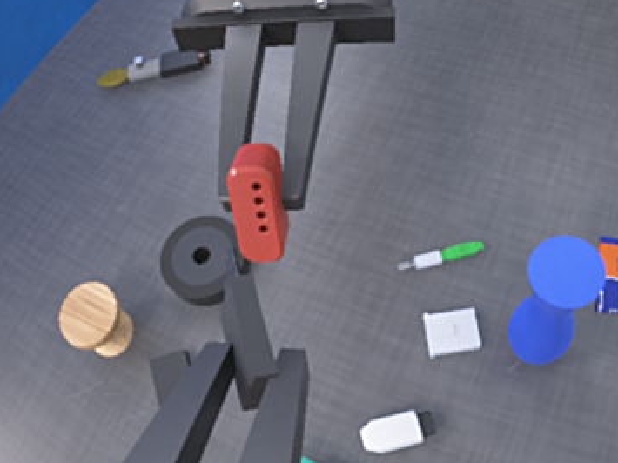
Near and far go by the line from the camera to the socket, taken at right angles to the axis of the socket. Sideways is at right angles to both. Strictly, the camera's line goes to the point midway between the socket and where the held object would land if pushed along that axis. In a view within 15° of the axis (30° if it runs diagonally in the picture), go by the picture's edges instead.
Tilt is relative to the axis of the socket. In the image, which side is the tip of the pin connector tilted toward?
Left

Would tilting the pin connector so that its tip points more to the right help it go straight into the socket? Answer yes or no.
yes

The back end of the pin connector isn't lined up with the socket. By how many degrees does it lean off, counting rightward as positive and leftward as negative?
+24°

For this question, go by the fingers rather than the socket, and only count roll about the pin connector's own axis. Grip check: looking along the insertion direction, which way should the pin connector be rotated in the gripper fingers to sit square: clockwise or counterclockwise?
Counterclockwise

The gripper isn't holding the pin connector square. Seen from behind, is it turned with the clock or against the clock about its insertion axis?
It's turned with the clock.

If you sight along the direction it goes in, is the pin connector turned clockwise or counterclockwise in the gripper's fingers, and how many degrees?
Clockwise, 24 degrees

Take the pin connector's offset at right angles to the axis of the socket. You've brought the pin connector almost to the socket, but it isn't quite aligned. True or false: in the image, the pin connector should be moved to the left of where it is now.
False

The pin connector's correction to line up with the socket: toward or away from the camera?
Toward

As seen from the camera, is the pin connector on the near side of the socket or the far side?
far

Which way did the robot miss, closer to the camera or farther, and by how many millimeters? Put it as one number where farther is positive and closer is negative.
+2.2 mm

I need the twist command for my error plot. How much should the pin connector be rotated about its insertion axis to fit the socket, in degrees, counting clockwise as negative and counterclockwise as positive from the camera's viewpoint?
18°

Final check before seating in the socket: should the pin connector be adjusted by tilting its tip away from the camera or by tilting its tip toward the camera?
It should be adjusted by tilting its tip 13° away from the camera.

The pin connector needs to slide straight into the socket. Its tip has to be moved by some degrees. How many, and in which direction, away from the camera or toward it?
13 degrees, away from the camera.

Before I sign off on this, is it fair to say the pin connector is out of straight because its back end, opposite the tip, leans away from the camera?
Yes
